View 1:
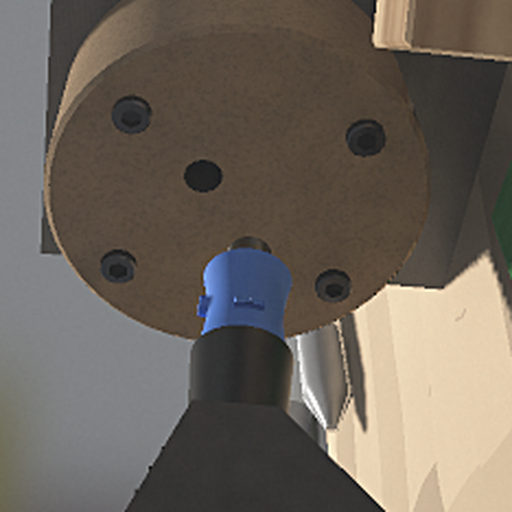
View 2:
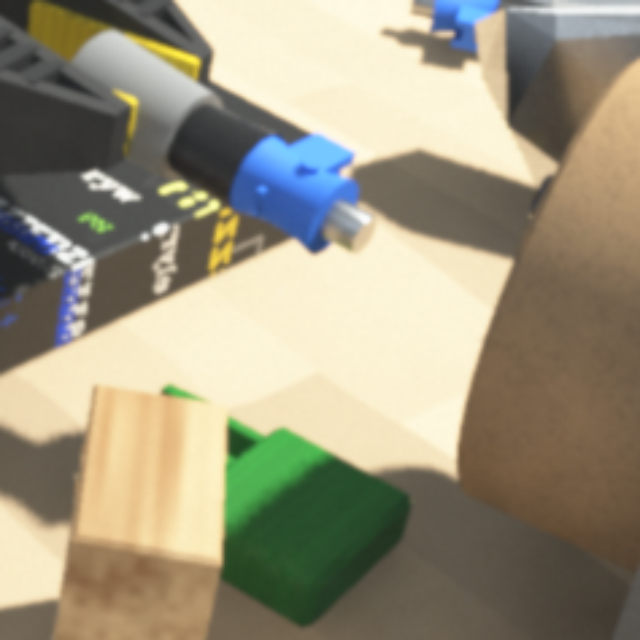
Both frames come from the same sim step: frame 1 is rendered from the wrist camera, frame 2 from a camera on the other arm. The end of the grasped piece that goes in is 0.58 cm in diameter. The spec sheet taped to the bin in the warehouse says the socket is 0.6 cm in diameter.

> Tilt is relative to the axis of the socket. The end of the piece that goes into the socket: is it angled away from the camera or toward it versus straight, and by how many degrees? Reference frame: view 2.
Toward the camera, 5°

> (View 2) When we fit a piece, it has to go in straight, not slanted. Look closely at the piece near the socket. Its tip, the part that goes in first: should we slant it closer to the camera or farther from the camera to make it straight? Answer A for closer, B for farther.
B

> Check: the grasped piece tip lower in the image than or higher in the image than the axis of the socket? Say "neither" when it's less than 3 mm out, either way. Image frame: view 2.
Lower

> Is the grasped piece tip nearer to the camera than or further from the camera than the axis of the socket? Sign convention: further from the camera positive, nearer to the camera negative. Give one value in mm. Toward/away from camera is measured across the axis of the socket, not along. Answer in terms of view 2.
-1

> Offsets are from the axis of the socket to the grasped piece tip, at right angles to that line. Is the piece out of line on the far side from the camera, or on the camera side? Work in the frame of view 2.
On the camera side, 1 mm.

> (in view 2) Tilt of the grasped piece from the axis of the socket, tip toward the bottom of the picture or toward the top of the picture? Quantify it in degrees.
7° down

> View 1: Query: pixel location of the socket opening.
[203, 176]

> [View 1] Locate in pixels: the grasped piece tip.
[249, 251]

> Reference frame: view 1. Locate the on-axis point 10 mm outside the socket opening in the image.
[202, 214]

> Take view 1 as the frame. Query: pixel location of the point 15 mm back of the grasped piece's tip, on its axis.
[243, 341]

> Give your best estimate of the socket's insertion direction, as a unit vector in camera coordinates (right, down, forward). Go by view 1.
[0.00, -0.47, 0.88]

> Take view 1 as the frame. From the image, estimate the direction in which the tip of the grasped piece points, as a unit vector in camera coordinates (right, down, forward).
[0.08, -0.58, 0.81]

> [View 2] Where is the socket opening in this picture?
[557, 250]

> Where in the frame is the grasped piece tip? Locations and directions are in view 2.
[364, 236]

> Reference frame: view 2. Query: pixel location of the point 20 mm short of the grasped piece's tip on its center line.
[242, 166]

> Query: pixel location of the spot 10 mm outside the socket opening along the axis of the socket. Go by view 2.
[482, 221]

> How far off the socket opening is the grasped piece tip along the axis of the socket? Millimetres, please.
23 mm

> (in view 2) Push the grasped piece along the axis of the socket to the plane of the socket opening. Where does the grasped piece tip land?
[533, 304]

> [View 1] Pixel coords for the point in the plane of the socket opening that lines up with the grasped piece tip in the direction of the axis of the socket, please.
[245, 156]

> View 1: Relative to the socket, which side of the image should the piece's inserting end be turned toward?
Left
